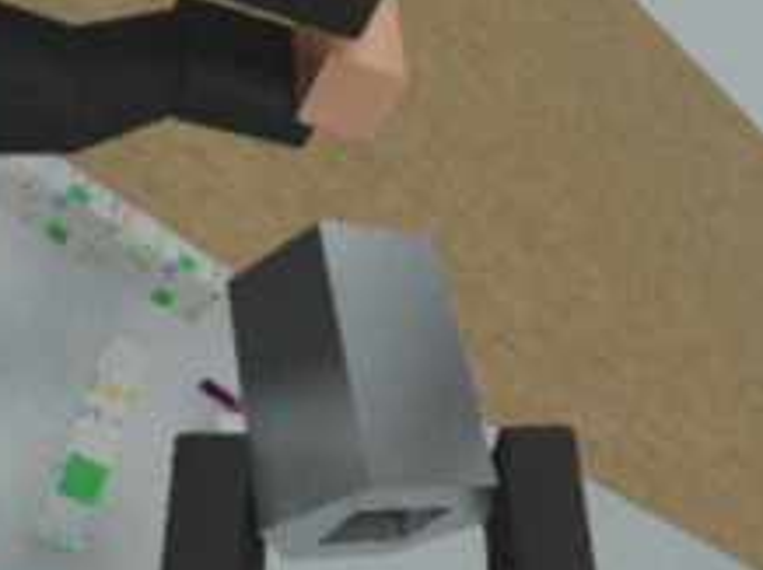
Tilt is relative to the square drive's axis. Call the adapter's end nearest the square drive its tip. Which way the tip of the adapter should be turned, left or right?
It should be turned to the right.
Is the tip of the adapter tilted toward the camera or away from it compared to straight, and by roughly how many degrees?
Toward the camera, 2°
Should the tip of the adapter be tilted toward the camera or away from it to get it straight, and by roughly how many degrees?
Away from the camera, 2°
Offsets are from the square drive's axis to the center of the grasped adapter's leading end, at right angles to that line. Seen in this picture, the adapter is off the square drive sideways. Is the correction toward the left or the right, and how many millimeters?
Toward the right, 4.6 mm
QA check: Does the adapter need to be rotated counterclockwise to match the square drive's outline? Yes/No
No
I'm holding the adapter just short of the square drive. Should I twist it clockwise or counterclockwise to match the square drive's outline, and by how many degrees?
Clockwise, 2 degrees.
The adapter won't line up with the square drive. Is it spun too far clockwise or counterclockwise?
It's spun 2° too far counterclockwise.
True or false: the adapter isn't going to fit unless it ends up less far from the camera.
True
